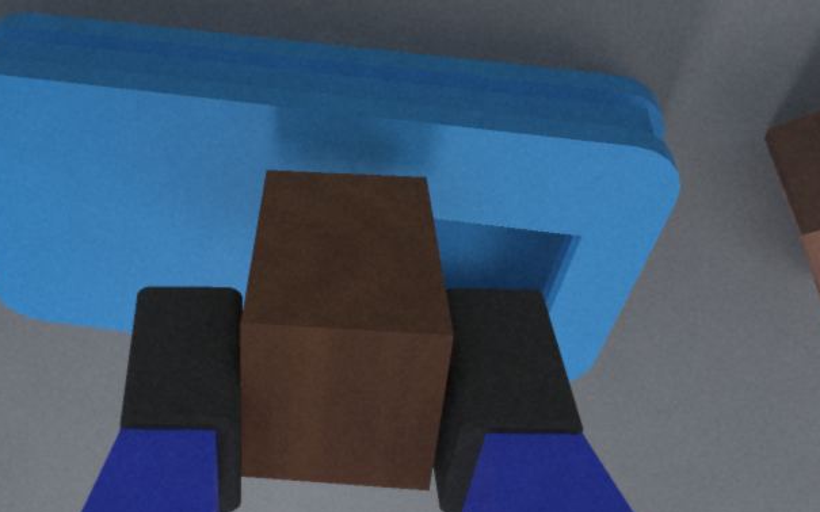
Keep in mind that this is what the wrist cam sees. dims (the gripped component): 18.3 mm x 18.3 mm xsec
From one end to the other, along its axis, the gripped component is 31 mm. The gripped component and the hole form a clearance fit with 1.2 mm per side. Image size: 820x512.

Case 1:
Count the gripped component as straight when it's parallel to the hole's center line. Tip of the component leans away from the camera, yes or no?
Yes
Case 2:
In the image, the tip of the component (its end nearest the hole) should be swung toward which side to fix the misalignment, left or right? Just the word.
right
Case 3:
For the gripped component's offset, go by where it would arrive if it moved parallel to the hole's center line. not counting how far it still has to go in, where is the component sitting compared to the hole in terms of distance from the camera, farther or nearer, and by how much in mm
nearer, 13.5 mm
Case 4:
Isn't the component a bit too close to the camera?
Yes
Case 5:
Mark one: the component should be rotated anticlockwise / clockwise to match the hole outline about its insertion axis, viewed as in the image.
clockwise
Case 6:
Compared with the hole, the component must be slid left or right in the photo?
Right
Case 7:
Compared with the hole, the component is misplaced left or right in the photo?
Left
